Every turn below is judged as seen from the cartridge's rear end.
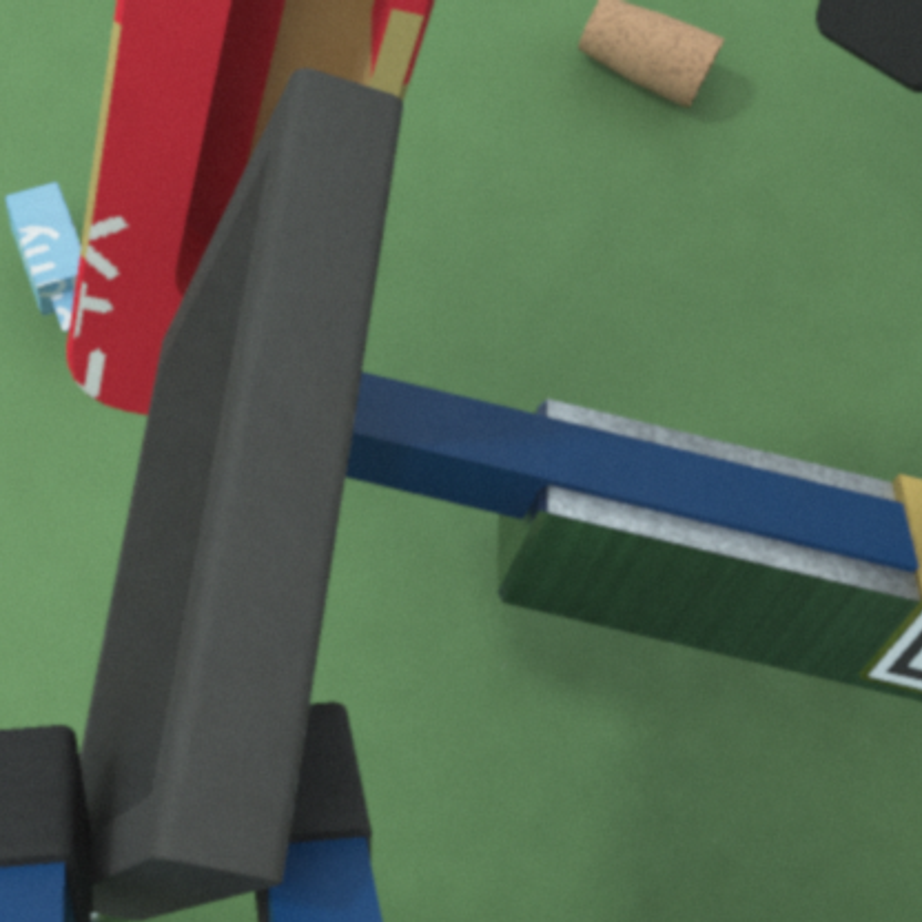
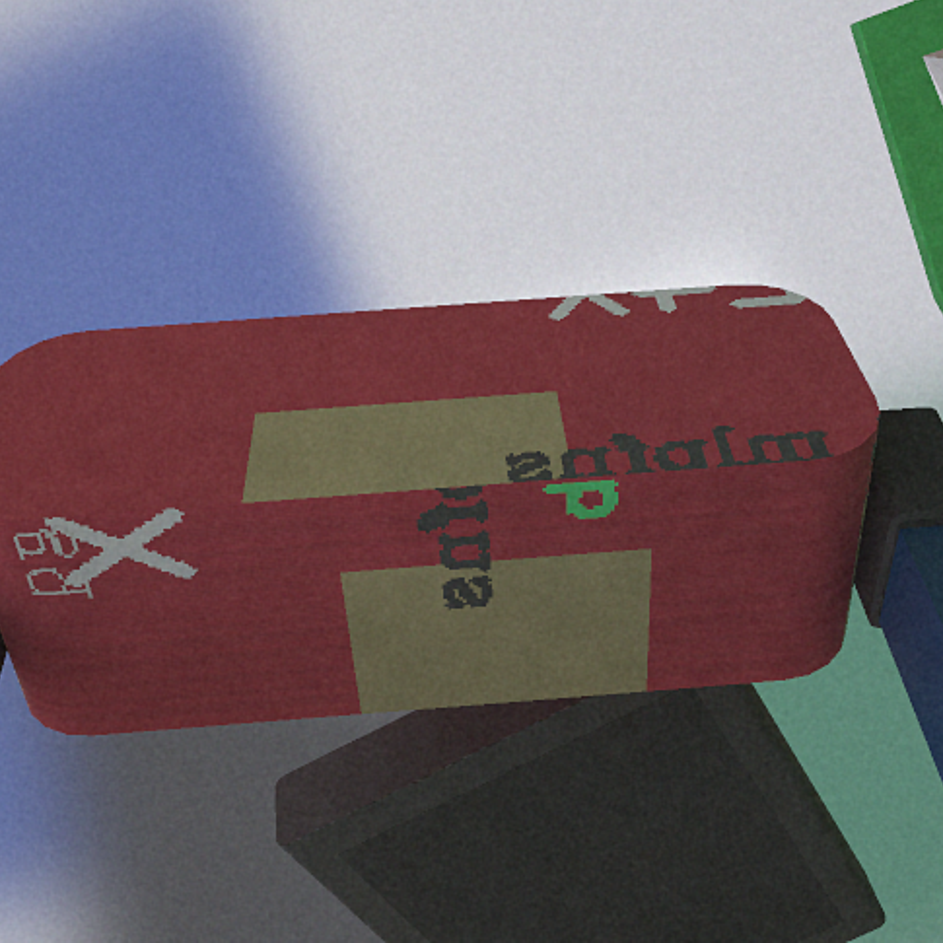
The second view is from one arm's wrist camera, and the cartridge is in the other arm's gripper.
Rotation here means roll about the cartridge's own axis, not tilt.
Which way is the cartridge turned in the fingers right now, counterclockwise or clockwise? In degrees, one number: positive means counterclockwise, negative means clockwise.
-15
